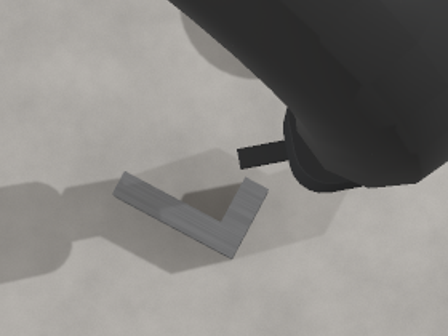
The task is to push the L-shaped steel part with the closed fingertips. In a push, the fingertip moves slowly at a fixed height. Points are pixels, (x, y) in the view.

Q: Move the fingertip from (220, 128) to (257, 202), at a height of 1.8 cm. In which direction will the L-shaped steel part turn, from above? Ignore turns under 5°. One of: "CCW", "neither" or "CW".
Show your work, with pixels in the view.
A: In the view, it goes mostly down.
The center of mass is at (197, 213).
The push's line passes right of the center of mass.
Pushing down, right of the center of mass, turns it clockwise.
Answer: CW
